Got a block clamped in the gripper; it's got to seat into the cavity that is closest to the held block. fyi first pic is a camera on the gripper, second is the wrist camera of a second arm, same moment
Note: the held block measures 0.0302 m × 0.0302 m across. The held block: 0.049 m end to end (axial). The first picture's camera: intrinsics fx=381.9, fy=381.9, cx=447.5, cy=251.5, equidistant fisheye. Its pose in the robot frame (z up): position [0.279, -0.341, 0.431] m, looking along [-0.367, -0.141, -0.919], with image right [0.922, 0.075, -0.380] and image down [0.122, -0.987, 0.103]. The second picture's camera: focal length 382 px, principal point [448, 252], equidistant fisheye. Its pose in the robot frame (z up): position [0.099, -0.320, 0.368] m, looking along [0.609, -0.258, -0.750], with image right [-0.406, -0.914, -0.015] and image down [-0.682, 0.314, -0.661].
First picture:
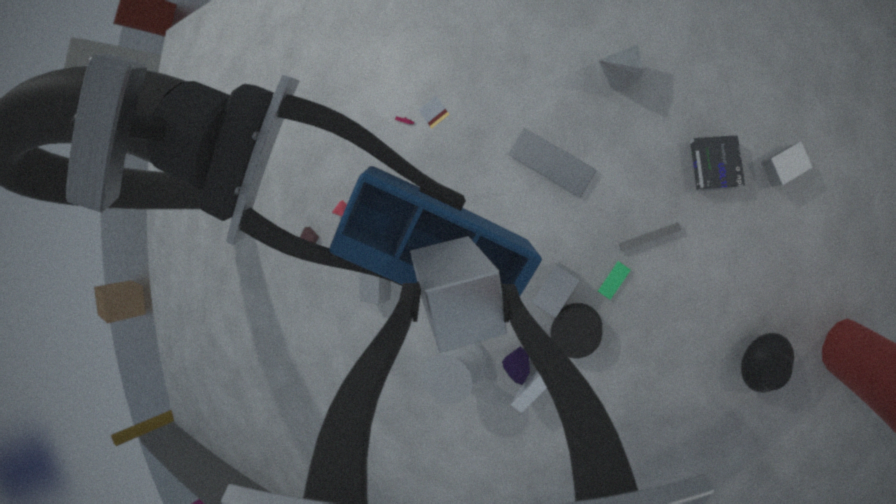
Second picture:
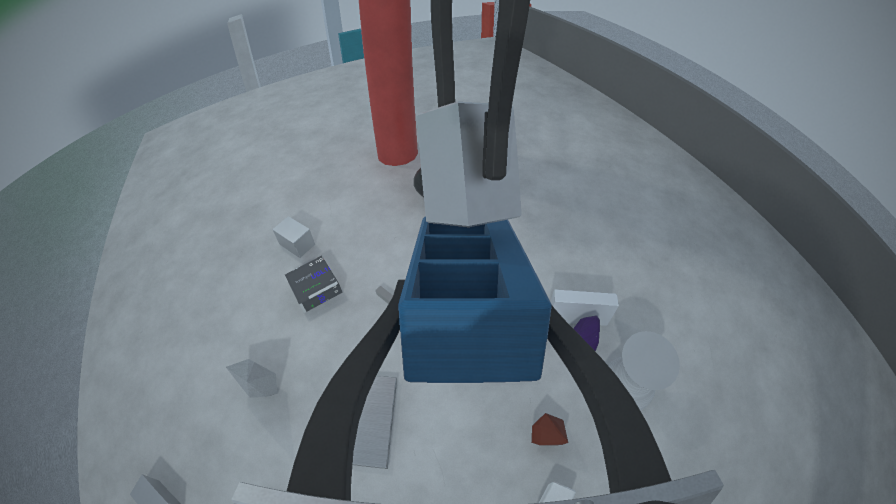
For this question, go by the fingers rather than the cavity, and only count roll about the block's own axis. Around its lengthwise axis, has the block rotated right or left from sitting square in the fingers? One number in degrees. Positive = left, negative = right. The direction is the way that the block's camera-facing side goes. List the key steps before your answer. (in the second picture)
Across its tip, its midline runs from [447, 224] to [496, 215]
Square in the fingers, that would run from [443, 224] to [500, 215]
So it's rolled about 12° right
=> -12

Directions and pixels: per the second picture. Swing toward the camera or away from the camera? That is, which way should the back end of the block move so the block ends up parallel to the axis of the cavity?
toward

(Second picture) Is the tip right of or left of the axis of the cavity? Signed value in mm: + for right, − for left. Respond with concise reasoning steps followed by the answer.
Tip at [473, 219], cavity at [458, 246]
Gap along the axis ≈ 10.0 mm
Pushed straight in, it lands at [473, 241]
Its miss has a component of 14.7 px right
Scale that way ≈ 2.27 px/mm
Offset = 14.7 / 2.27 = 6.5 mm
=> 6.5

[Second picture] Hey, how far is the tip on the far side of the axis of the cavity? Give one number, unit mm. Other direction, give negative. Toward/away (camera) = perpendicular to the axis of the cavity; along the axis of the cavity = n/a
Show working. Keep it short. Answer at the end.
The second picture: tip at [473, 219], cavity at [458, 246]
The first picture: tip at [444, 269], cavity at [437, 246]
Let g be the gap along the axis, d the offset away from the second picture's camera, and s the offset to the right in the second picture
s ≈ 6.5 mm
In the second picture it looks 11.9 mm out along the axis: 0.94 g + 0.33 d - 0.01 s = 11.9
In the first picture it looks 3.0 mm across the axis (right is positive): 0.85 d - 0.53 s = 3.0
Solving: g = 10.1 mm, d = 7.6 mm
=> 7.6

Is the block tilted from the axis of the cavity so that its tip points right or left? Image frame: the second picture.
right

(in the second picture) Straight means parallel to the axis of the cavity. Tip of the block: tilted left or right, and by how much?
Right by 5°
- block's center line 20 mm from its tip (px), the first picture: [453, 285]
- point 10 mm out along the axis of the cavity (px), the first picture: [437, 253]
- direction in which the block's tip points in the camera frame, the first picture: [-0.20, -0.32, 0.93]
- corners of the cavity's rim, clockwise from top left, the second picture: [424, 235], [490, 235], [498, 259], [419, 259]
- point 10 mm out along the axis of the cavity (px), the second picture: [458, 224]
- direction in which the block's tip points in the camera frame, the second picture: [0.09, 0.97, 0.22]
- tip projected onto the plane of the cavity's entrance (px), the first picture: [443, 262]

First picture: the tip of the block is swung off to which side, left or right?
left
